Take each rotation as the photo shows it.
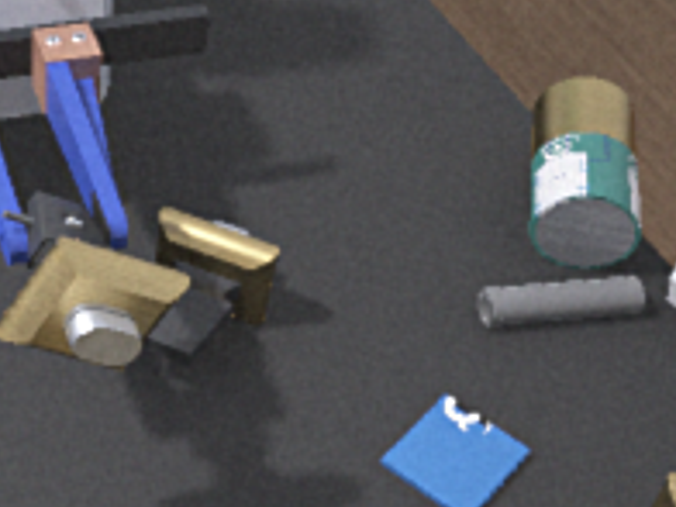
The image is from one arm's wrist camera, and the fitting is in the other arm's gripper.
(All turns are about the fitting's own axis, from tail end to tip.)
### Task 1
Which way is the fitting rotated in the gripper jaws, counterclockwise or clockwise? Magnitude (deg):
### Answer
Clockwise, 30 degrees
